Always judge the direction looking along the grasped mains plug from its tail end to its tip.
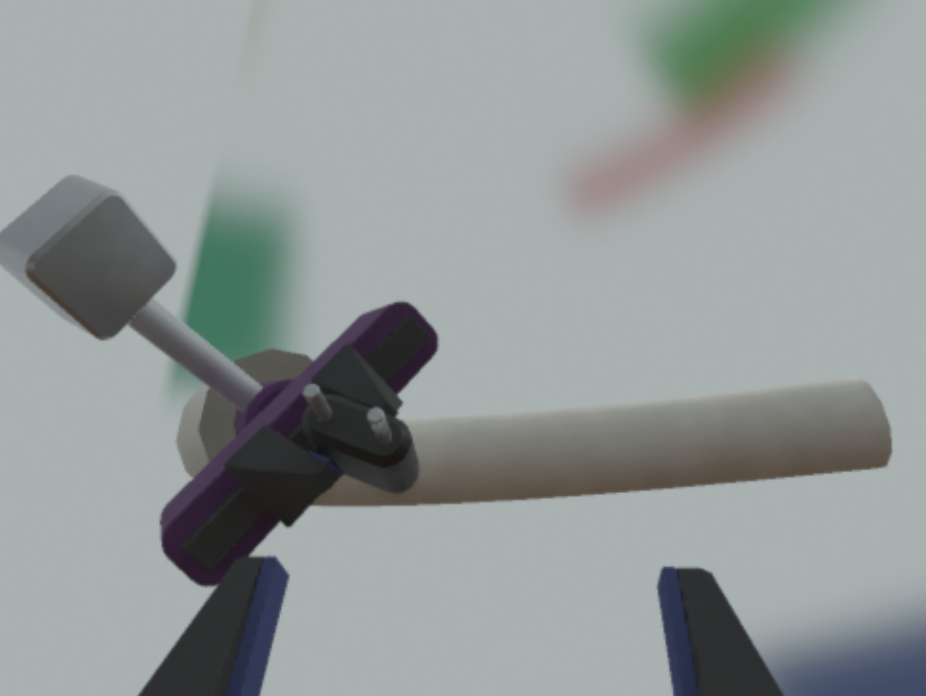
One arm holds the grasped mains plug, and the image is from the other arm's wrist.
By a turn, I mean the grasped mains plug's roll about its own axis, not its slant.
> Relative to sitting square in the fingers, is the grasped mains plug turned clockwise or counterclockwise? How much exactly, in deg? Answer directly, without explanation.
18° clockwise

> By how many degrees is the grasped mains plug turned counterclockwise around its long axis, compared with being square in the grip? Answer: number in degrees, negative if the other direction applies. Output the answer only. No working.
-18
